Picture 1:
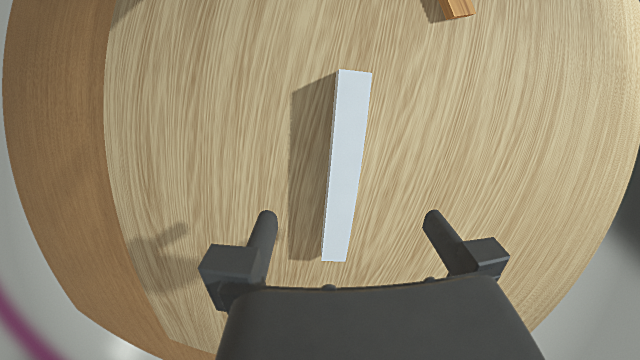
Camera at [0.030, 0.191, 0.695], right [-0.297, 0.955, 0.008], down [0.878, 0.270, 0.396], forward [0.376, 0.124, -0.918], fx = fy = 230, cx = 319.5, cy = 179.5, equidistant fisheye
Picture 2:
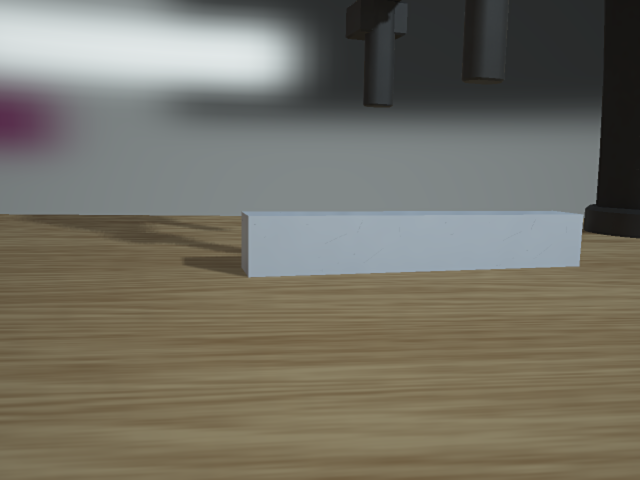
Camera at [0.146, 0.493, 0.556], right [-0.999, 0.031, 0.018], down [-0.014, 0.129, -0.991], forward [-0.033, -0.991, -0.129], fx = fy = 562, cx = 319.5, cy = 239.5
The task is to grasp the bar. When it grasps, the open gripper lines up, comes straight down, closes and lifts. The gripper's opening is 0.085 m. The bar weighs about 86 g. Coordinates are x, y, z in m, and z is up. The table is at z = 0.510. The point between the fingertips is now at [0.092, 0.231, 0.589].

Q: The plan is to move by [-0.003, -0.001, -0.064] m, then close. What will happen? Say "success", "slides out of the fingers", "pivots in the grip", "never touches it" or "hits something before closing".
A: success
